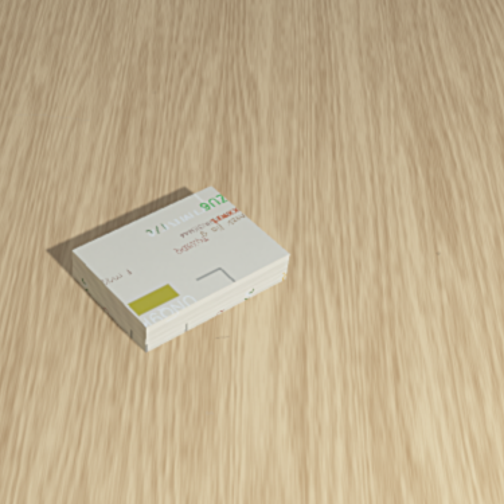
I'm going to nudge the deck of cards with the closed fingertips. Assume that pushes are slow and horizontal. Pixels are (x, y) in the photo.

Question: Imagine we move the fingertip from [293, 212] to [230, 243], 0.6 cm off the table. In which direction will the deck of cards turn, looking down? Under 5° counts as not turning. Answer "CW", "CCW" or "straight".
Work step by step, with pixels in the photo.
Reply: In the photo, it goes mostly left.
The center of mass is at [180, 264]. Projected to the push's height, it's at [179, 268].
The push's line passes through the center of mass.
Pushing left, through the center of mass, slides it with almost no turn.
Answer: straight
